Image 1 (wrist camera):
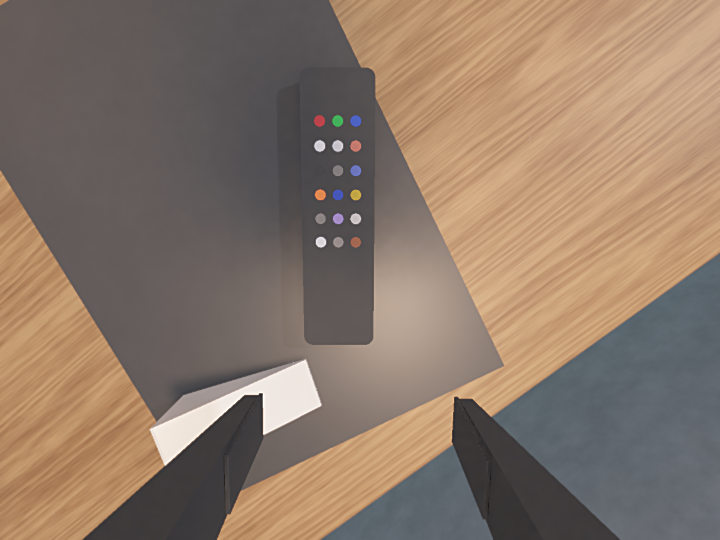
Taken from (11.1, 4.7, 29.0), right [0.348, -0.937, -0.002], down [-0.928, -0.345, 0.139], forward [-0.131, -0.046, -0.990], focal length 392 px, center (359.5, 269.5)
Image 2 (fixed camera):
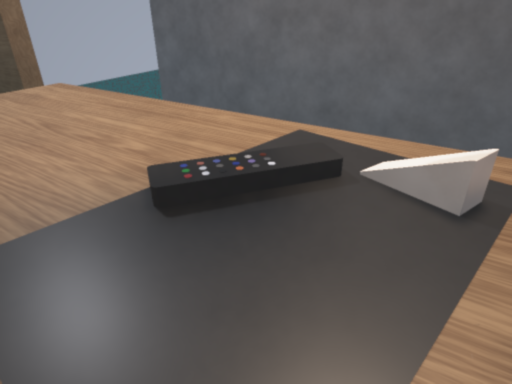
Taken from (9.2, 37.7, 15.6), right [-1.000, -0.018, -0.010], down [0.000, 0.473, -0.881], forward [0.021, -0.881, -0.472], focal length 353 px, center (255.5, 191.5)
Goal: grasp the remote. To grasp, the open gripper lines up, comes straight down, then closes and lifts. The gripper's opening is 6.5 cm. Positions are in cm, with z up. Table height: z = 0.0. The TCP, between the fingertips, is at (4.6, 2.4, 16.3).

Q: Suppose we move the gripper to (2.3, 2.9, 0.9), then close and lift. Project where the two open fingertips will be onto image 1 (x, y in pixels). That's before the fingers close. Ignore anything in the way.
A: (297, 335) and (385, 337)

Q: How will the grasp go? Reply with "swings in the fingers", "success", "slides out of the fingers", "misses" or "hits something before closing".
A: success

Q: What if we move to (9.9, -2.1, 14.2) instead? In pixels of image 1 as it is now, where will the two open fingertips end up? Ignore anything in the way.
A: (430, 306) and (599, 310)

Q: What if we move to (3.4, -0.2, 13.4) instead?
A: (327, 425) and (479, 428)
